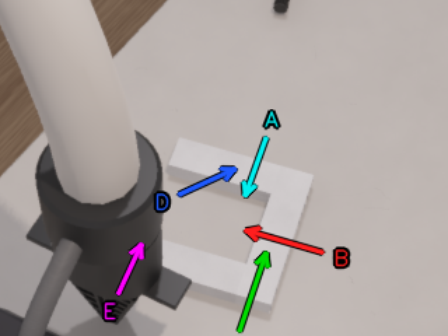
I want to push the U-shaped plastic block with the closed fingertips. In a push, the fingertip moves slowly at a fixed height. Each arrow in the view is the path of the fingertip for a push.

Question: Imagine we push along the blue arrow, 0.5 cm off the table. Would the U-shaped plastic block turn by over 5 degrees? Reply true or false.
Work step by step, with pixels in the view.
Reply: The push goes from [179, 194] to [234, 169].
In the view, it goes mostly right.
The center of mass is at [235, 226].
The push's line passes above the center of mass.
Pushing right, above the center of mass, turns it clockwise.
Answer: true
